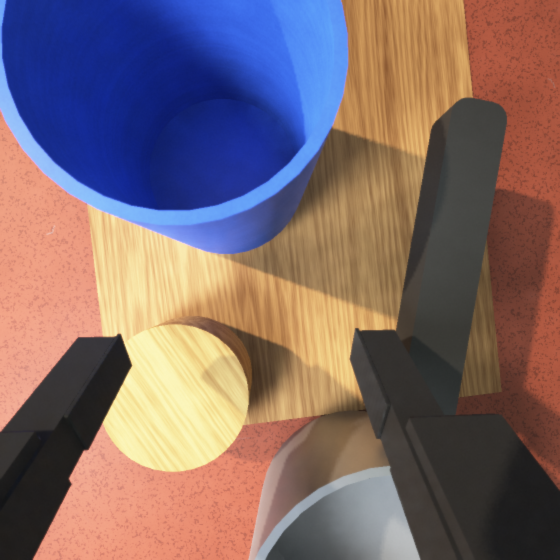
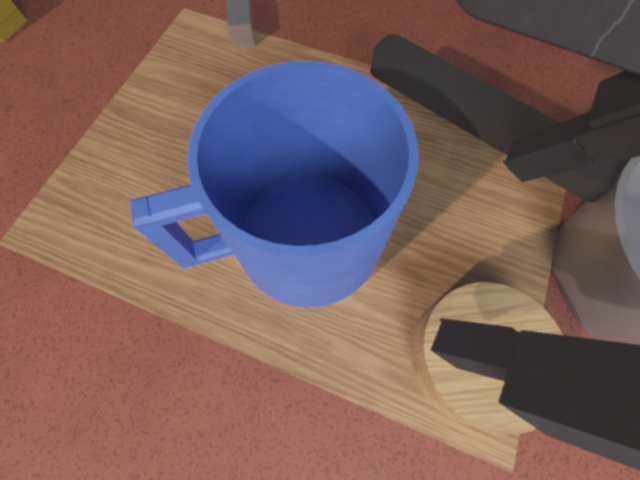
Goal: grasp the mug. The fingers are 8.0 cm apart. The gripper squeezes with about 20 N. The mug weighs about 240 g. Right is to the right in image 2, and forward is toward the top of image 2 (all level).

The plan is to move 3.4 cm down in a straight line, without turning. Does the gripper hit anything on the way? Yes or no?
Yes
